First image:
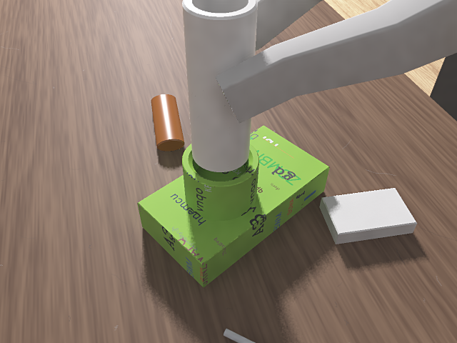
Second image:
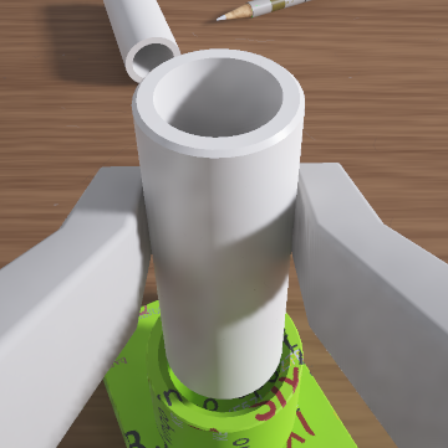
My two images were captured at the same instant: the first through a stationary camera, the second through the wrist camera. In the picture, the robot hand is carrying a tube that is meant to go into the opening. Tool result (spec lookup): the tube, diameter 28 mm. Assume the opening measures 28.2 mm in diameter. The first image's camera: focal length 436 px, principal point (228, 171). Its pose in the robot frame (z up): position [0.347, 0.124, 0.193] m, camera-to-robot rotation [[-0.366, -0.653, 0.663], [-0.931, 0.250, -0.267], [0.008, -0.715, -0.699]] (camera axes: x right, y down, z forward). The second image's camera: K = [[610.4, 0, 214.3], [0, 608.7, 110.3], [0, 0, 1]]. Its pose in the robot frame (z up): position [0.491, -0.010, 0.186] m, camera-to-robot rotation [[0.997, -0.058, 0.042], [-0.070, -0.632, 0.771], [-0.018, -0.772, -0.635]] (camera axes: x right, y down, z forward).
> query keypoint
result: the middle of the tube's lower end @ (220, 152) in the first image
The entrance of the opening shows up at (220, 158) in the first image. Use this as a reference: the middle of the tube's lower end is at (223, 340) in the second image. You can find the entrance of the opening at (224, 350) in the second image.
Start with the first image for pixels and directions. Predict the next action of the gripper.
It's lined up and straight, so guide it straight in.
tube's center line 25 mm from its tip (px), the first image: (220, 110)
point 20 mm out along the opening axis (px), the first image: (220, 126)
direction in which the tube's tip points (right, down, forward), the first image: [-0.01, 0.71, 0.70]
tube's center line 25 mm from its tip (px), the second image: (222, 278)
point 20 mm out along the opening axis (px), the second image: (223, 303)
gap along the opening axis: 4.2 mm
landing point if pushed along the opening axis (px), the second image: (223, 350)
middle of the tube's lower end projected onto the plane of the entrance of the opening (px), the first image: (220, 158)
